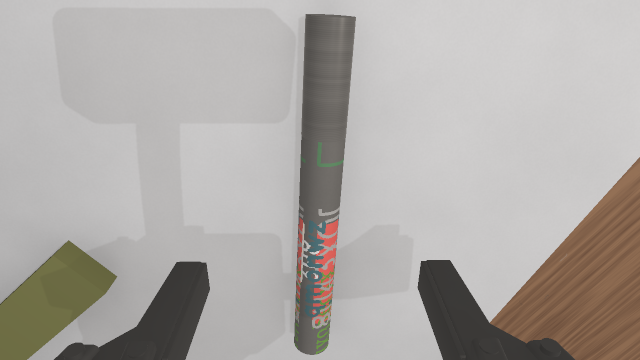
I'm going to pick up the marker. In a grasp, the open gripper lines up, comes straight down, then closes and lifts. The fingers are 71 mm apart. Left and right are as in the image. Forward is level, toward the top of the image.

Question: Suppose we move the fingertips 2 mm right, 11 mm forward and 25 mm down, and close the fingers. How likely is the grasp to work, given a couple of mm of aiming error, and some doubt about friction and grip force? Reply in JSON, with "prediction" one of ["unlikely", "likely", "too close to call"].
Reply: {"prediction": "too close to call"}

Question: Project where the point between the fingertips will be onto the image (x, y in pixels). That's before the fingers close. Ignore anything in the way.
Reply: (318, 209)

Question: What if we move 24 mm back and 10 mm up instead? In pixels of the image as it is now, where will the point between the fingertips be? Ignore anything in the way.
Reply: (314, 350)

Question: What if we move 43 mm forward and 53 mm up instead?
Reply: (313, 266)
